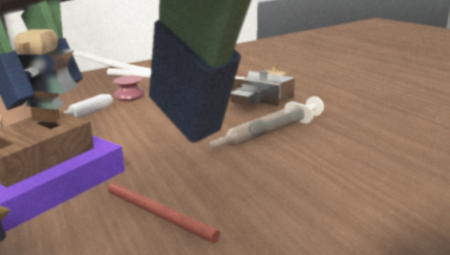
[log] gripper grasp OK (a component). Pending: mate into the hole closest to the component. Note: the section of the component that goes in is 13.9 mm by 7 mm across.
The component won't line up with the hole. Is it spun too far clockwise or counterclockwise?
It's spun 25° too far counterclockwise.
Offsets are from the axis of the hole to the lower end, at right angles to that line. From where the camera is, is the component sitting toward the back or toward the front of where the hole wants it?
back
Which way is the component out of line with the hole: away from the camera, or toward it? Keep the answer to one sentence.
It is out of line away from the camera.
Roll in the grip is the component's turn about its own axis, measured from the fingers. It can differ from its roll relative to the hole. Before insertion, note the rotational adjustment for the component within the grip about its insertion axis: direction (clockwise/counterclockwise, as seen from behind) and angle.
Clockwise, 24°
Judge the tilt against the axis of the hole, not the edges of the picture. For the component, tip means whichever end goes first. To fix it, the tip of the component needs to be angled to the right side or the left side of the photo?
It needs to be angled to the right side.
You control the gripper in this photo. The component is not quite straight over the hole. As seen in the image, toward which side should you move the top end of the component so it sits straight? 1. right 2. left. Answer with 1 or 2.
2
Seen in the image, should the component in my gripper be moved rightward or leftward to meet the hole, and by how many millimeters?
Rightward, 1.5 mm
